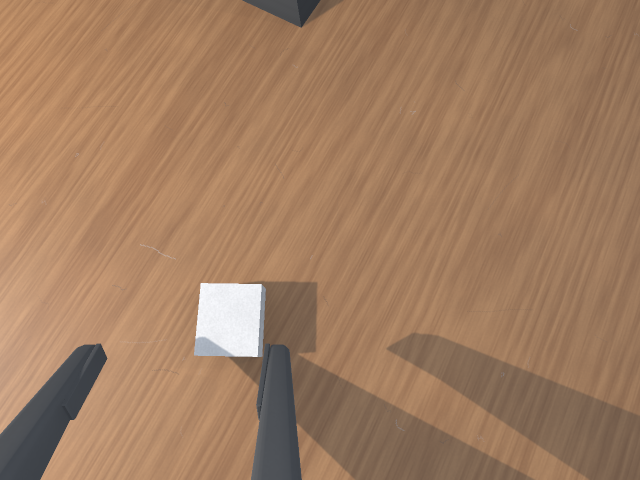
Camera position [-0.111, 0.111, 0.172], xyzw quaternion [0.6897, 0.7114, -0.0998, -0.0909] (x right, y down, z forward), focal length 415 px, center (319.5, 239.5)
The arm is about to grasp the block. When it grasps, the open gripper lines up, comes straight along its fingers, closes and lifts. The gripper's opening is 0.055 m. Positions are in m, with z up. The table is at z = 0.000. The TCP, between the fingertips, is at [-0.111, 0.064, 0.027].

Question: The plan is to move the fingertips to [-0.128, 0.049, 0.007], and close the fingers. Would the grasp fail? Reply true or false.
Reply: true
